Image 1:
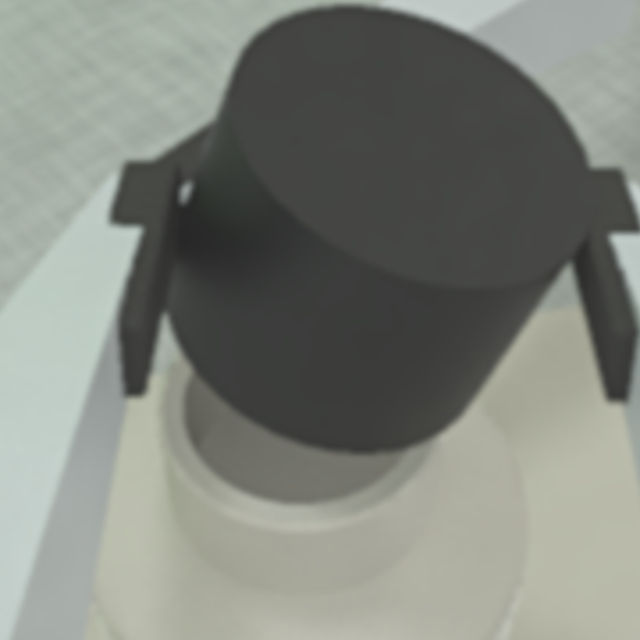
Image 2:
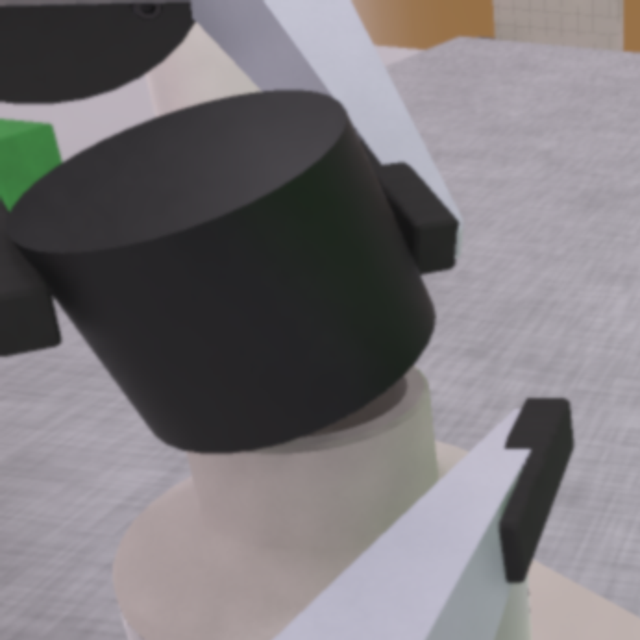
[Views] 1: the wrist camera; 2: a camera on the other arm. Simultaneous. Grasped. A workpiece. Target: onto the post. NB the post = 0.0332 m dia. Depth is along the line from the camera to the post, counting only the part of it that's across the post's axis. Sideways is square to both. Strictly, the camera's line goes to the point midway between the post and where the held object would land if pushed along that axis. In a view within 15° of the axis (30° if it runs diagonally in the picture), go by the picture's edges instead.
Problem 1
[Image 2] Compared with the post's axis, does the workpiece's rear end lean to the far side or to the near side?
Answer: near side

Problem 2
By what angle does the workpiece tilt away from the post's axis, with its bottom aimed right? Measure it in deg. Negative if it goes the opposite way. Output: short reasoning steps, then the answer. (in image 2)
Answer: Bottom at [295, 357]
20 mm back along its center line: [219, 227]
If it were straight, that would be at [270, 212]
The difference has a component of 52.4 px left
At about 9.01 px/mm, that's 52.4 / 9.01 = 5.8 mm
Its rear end leans asin(5.8 / 20) = 17° that way, so its bottom points right
So: 17

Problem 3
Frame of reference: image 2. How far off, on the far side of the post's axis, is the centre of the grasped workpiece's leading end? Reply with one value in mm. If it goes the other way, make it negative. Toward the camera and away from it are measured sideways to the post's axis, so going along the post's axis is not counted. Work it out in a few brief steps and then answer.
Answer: Image 2: bottom at [295, 357], post at [307, 392]
Image 1: bottom at [328, 310], post at [301, 403]
Let g be the gap along the axis, d the offset away from image 2's camera, and s the offset to the right in image 2
s ≈ -0.8 mm
In image 2 it looks 4.7 mm out along the axis: 0.9 g + 0.43 d = 4.7
In image 1 it looks 10.4 mm out along the axis: 0.58 g - 0.77 d + 0.27 s = 10.4
Solving: g = 8.7 mm, d = -7.2 mm
So: -7.2

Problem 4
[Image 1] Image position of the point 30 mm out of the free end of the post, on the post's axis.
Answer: [297, 224]

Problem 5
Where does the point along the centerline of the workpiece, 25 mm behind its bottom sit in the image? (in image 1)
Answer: [405, 158]

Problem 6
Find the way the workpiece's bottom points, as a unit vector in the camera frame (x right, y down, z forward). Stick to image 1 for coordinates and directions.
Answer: [-0.31, 0.65, 0.69]

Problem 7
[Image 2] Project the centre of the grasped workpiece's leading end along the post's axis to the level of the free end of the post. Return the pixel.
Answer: [304, 415]

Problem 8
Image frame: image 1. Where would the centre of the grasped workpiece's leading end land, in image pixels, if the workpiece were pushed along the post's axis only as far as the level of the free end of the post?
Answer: [328, 357]

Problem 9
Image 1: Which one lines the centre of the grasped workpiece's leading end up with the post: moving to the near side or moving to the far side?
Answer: near side
